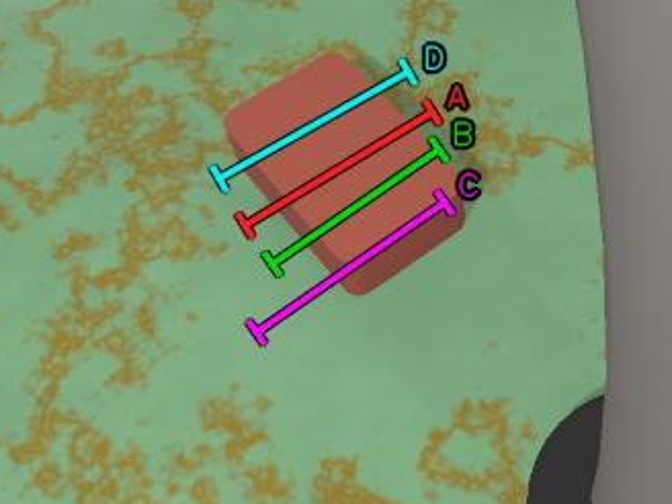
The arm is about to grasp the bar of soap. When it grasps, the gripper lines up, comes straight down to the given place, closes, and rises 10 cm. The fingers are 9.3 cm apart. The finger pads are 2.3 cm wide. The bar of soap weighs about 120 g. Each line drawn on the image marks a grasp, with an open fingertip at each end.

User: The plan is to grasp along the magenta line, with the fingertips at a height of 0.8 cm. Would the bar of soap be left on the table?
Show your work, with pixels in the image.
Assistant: Open fingertips: [256, 332] and [444, 202]
Way in: a finger hits the bar of soap at [427, 157].
Answer: Yes.
